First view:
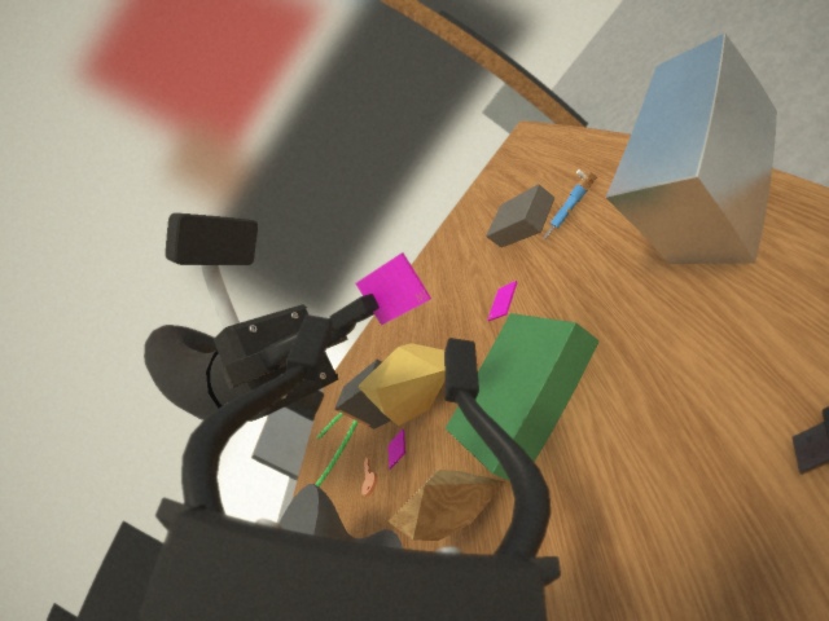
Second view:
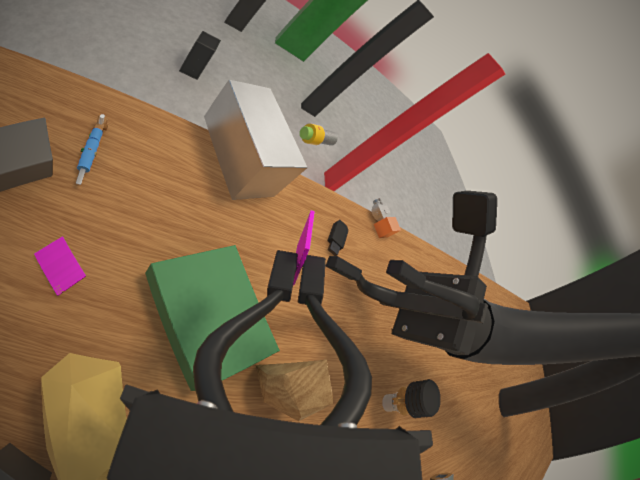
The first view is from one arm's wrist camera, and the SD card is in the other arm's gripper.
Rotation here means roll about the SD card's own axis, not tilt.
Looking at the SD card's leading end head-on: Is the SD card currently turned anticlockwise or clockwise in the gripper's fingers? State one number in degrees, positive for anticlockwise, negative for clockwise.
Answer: 10
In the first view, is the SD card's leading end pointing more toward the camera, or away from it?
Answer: Toward
